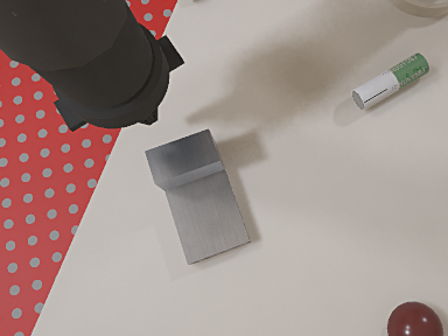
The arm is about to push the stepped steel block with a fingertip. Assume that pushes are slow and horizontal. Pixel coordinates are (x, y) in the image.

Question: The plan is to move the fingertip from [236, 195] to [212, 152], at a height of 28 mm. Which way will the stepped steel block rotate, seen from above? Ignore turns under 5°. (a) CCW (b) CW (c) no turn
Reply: a
